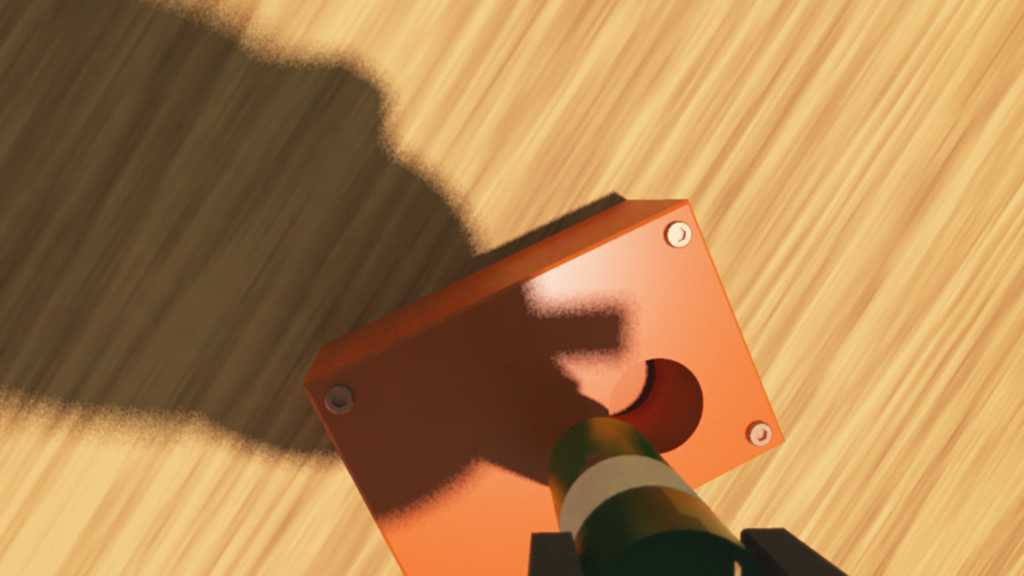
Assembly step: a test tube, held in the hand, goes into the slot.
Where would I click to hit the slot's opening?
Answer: (656, 406)
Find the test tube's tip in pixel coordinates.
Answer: (601, 470)
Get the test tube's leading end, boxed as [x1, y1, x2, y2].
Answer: [552, 421, 649, 518]
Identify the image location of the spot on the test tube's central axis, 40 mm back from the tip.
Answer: (639, 544)
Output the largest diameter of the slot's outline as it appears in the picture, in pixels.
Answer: 99 px
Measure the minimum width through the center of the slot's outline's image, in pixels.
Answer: 91 px
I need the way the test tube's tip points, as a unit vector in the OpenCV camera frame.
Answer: [-0.01, -0.01, 1.00]
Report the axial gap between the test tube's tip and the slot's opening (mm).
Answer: 14.3 mm
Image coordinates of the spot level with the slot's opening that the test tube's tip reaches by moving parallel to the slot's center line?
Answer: (582, 445)
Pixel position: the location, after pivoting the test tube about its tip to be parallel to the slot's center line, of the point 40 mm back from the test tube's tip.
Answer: (683, 575)
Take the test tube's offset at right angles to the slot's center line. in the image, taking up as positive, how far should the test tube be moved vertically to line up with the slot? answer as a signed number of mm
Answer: +7.6 mm
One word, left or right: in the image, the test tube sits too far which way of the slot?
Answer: left
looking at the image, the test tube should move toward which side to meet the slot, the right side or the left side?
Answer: the right side
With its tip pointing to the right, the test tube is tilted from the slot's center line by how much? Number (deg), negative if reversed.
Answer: +8.8
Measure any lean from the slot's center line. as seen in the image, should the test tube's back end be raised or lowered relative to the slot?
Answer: it should be lowered.
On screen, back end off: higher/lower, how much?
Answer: Higher, 6.6°
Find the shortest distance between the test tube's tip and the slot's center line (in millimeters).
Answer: 18.0 mm
